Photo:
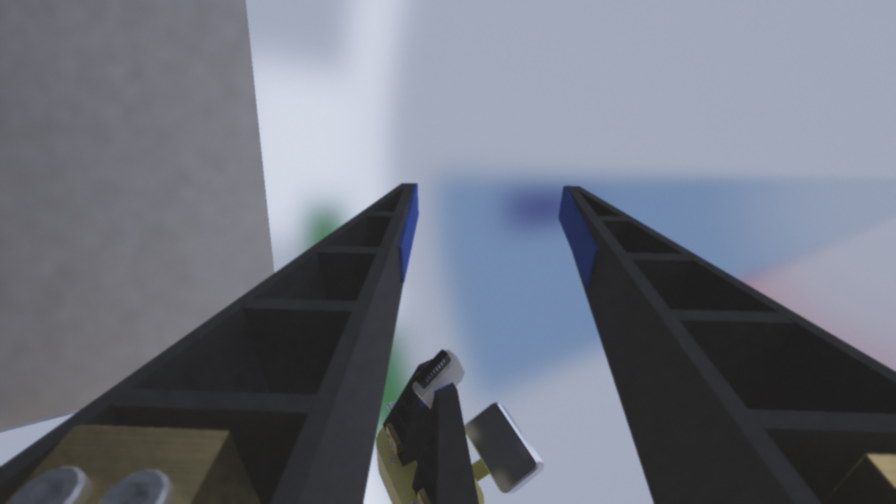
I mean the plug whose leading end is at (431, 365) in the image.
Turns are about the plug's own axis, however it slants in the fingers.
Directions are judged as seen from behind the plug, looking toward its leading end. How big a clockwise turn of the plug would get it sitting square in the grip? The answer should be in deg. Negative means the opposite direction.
-14

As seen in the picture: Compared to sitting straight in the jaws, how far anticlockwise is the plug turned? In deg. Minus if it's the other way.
14
